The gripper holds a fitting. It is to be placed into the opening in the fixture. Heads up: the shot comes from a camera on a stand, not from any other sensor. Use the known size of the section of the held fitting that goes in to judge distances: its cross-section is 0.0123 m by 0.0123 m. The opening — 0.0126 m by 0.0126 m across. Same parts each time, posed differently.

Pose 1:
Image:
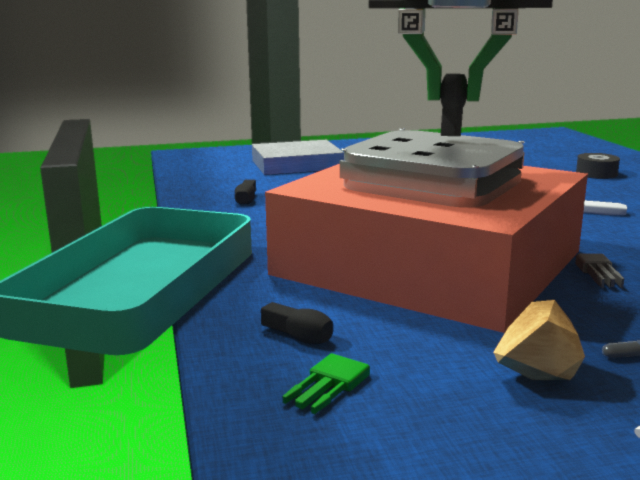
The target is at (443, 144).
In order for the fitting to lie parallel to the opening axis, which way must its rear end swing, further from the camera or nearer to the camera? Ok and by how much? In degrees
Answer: Nearer, 8°
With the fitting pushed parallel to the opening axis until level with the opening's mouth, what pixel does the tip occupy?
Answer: (450, 141)
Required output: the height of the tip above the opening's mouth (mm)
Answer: 4.3 mm

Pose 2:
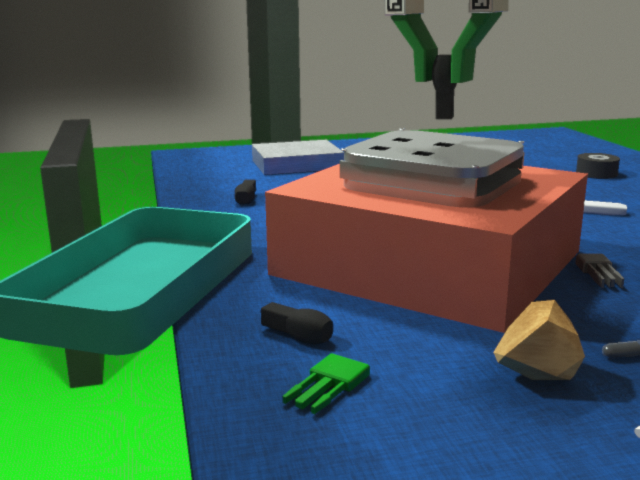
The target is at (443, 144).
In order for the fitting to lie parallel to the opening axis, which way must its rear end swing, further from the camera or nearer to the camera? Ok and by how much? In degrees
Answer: Nearer, 1°
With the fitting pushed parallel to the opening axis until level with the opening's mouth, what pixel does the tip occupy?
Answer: (443, 142)
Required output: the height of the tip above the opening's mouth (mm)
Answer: 18.0 mm

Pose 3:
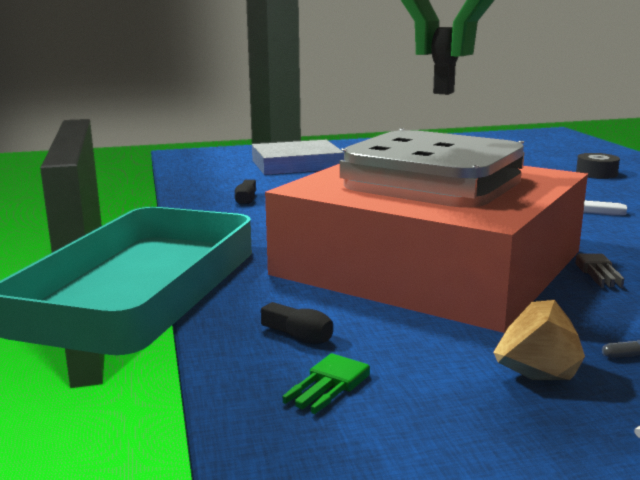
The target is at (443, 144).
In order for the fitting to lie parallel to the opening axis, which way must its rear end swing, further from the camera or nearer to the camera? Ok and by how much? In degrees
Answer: Further, 2°
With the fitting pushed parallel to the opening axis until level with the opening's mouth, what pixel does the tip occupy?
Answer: (441, 144)
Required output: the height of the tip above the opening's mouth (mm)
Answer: 37.5 mm

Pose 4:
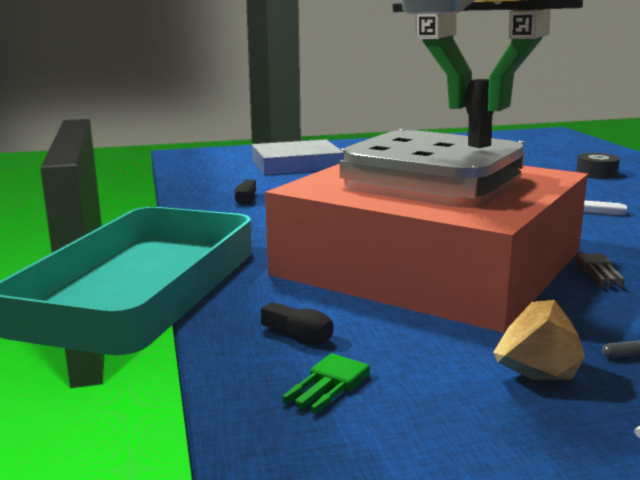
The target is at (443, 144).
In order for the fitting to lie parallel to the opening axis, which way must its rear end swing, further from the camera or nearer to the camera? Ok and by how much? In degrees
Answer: Further, 1°
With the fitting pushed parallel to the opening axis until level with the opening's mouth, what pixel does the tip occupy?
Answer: (479, 152)
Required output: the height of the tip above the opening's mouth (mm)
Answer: 4.4 mm

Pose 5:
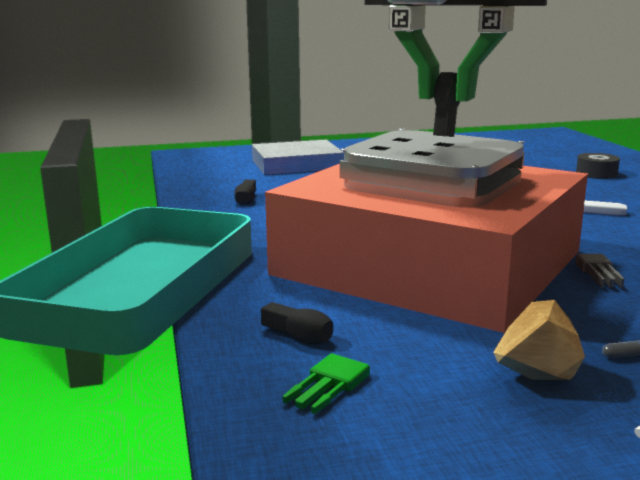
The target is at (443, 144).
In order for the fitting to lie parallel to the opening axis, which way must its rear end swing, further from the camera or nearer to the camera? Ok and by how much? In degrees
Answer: Nearer, 11°
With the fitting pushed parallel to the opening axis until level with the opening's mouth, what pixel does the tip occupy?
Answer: (443, 145)
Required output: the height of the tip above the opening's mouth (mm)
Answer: 6.7 mm

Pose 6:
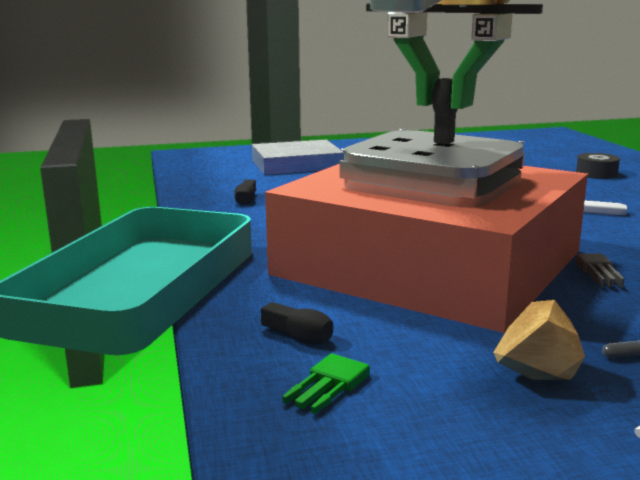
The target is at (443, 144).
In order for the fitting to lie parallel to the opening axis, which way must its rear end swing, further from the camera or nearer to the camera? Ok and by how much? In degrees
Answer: 0°
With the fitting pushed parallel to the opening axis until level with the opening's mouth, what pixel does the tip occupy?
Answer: (443, 144)
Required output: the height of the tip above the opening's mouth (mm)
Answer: 1.9 mm

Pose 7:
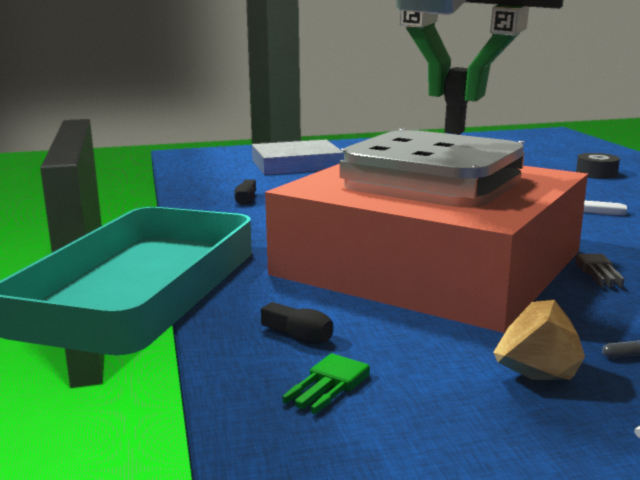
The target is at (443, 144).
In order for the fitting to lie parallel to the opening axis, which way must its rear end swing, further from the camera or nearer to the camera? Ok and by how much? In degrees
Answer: Further, 6°
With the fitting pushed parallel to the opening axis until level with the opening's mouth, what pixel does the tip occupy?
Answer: (453, 145)
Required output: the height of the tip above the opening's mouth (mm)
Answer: 9.9 mm

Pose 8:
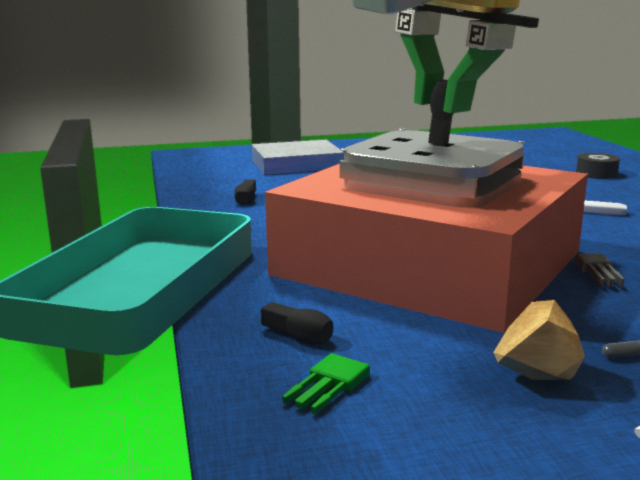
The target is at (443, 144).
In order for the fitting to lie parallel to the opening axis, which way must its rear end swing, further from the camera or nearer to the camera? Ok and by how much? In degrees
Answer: Further, 2°
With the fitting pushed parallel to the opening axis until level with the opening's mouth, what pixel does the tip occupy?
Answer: (438, 144)
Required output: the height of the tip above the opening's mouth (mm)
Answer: 0.8 mm
